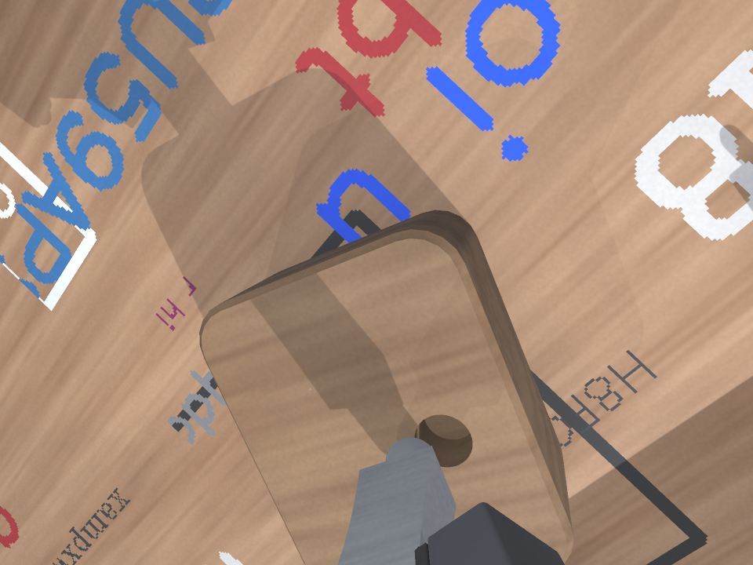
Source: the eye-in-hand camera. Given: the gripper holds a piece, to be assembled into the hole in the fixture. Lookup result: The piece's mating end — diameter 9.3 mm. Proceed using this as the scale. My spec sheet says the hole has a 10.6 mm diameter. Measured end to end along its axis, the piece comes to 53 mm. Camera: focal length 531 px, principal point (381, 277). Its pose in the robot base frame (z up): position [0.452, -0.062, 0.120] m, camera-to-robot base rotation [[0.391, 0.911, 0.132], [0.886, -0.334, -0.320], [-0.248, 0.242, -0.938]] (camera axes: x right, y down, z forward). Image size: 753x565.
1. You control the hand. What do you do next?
Swing the piece's rear end 5° to the left and 9° away from the viewer, pivoting on its tip. Move the piece 4.4 mm to the right and 4.7 mm toward the viewer. Then push it straight in.

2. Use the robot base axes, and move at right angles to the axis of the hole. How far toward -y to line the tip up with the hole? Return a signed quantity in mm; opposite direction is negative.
-6.4

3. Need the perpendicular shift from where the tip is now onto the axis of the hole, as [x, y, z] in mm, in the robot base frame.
[-1.1, 6.4, 0.0]

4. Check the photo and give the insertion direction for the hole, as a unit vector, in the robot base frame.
[0.00, 0.00, -1.00]

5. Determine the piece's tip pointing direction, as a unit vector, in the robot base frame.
[0.07, -0.16, -0.98]

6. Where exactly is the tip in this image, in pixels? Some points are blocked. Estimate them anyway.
(411, 460)

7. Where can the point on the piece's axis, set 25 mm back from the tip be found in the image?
(398, 545)

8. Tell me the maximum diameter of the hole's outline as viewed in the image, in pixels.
59 px

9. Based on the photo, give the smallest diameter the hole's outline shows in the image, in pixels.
51 px

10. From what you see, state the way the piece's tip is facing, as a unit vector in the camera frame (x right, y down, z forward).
[0.13, -0.12, 0.98]

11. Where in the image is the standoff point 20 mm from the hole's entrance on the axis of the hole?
(424, 514)

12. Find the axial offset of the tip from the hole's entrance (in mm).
2.0 mm
